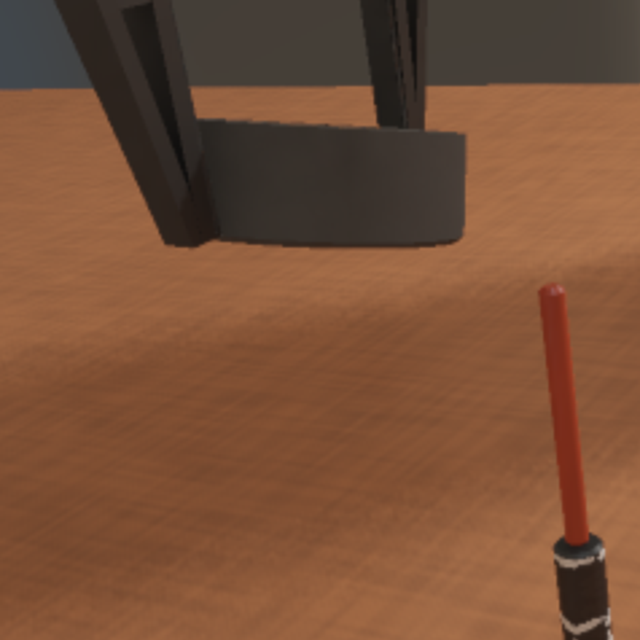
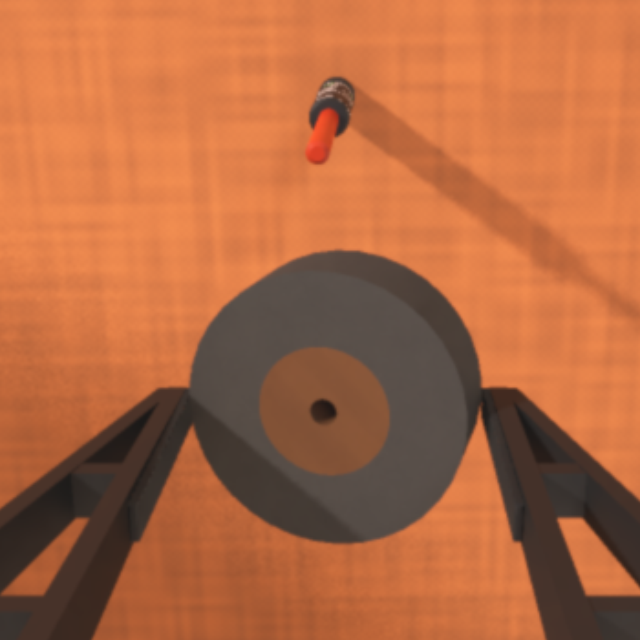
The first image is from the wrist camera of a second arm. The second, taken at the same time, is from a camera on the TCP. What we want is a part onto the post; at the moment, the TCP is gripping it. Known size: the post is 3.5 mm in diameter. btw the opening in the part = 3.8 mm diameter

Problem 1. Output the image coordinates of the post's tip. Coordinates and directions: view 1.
[551, 285]
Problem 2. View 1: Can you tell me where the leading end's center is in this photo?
[318, 233]
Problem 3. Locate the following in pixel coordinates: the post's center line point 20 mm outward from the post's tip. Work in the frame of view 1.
[534, 125]
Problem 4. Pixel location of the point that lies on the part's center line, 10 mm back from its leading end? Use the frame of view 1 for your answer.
[317, 156]
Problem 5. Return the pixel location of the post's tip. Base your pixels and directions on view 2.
[317, 153]
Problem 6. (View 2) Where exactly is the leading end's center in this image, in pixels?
[351, 378]
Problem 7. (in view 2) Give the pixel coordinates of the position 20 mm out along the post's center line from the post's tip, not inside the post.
[308, 180]
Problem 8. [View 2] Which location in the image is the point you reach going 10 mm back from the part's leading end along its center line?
[331, 402]
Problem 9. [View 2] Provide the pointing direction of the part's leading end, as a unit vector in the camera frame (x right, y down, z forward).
[0.25, -0.26, 0.93]
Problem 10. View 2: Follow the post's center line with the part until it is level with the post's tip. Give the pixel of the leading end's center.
[352, 362]
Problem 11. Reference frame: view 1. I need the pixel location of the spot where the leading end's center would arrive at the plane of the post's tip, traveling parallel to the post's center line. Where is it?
[327, 282]
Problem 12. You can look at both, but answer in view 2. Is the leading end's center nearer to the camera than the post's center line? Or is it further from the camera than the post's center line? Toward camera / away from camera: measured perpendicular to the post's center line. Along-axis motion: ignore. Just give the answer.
further
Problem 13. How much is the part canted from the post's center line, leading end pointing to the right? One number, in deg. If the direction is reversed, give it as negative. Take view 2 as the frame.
14
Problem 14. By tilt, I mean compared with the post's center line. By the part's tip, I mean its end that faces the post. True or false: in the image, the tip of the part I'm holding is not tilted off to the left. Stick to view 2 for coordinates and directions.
True
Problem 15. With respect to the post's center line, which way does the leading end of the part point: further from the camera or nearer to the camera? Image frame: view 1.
nearer
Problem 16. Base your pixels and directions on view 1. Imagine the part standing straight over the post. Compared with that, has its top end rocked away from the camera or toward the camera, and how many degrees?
Away from the camera, 10 degrees.
